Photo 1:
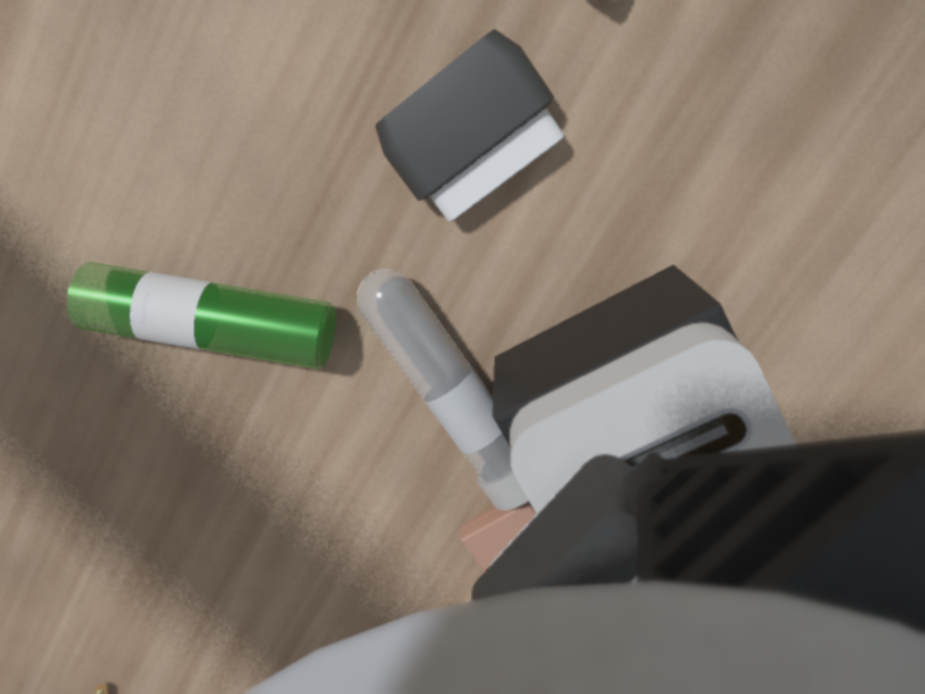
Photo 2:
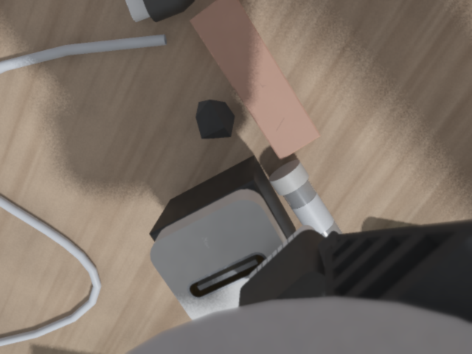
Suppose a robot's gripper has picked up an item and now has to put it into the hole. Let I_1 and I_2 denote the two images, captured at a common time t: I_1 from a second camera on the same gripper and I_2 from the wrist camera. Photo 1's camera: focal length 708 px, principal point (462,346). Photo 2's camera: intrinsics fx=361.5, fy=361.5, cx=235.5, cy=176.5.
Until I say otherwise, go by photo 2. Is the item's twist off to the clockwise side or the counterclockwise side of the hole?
counterclockwise

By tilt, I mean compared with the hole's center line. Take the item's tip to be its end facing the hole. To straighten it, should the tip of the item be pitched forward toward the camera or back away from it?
The tip should be pitched back away from the camera.

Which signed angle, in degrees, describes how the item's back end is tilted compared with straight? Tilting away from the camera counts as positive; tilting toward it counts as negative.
+6°

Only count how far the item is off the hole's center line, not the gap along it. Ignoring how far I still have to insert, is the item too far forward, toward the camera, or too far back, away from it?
It's too far forward.

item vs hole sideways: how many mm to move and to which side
19.8 mm, left

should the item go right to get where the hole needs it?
no
